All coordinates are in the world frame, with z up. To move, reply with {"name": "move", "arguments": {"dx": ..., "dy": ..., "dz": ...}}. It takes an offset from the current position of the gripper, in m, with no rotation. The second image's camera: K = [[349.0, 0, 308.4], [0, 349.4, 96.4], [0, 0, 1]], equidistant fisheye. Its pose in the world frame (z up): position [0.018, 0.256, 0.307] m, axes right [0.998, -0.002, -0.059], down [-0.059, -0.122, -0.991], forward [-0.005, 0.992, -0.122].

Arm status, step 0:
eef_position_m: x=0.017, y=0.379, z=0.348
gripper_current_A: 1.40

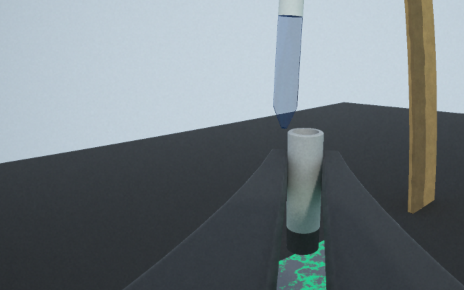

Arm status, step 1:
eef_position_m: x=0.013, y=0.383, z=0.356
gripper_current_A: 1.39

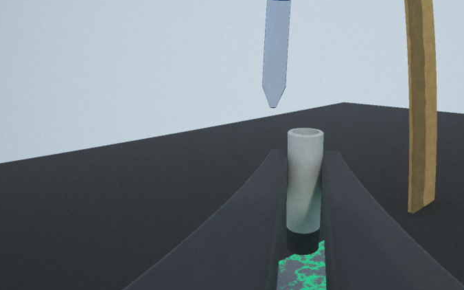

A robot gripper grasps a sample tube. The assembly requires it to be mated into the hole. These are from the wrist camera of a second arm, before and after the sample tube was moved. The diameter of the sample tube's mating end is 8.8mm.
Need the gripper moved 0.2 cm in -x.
{"name": "move", "arguments": {"dx": -0.002, "dy": 0.000, "dz": 0.000}}

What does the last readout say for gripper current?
1.39 A

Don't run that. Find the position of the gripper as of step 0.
x=0.017, y=0.379, z=0.348
